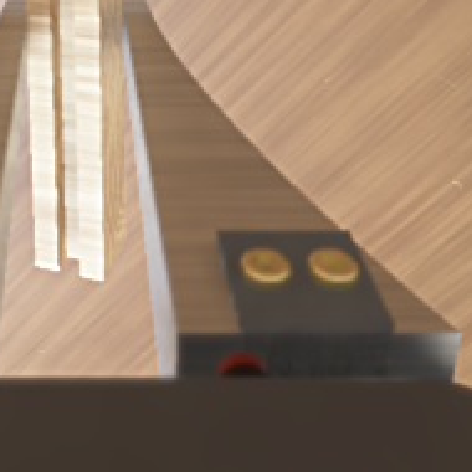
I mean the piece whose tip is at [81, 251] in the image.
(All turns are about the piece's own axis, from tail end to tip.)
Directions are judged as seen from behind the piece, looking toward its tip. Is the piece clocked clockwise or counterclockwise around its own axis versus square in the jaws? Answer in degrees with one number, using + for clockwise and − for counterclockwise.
21
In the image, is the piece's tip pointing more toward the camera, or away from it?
away
